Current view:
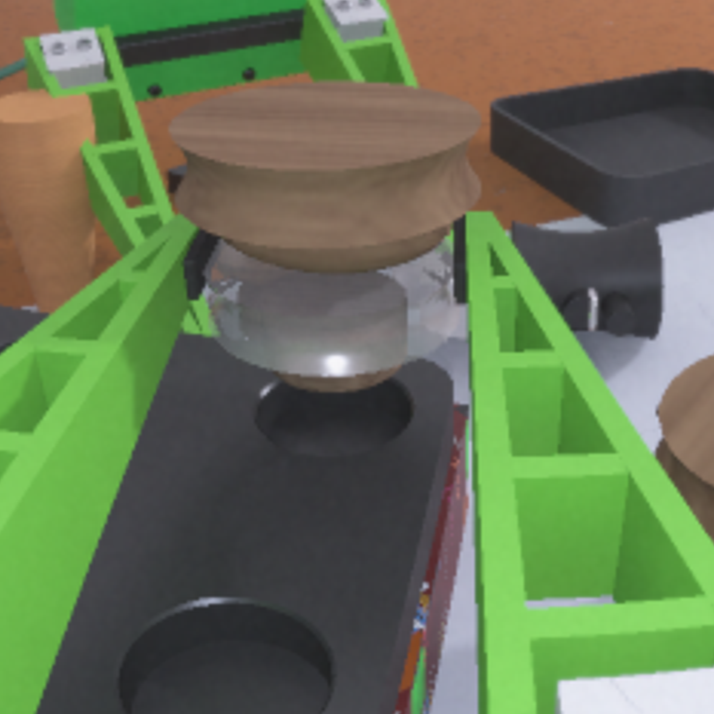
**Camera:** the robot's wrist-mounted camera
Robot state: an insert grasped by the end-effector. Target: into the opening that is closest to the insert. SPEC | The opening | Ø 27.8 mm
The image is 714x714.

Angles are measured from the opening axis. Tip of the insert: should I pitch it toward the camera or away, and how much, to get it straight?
Away, 2.5°

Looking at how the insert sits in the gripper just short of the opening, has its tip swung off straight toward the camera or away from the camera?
Its tip has swung 2.5° toward the camera.

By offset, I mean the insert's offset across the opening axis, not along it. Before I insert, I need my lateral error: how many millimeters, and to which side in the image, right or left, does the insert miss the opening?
1.0 mm, right

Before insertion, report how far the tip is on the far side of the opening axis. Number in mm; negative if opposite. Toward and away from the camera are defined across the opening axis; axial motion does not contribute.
+1.7

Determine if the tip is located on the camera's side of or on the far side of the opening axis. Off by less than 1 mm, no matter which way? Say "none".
far side
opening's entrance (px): (333, 407)
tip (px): (335, 356)
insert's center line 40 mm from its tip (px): (325, 142)
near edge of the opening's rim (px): (336, 453)
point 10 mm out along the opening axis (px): (330, 361)
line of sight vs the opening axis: 54.6°
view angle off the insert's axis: 60.0°
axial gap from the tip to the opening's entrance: 9.9 mm
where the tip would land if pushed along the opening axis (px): (338, 401)
